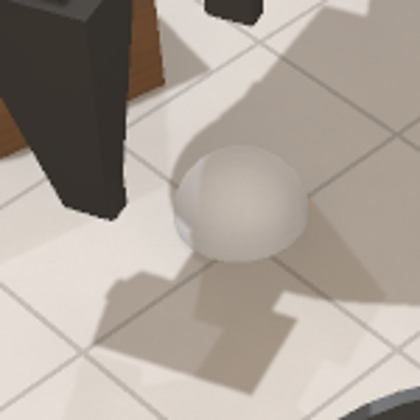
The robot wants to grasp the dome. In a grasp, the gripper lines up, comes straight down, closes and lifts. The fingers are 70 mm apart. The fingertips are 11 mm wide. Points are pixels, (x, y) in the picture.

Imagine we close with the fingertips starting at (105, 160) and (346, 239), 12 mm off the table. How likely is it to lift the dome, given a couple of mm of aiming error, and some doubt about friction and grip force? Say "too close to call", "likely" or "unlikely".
unlikely
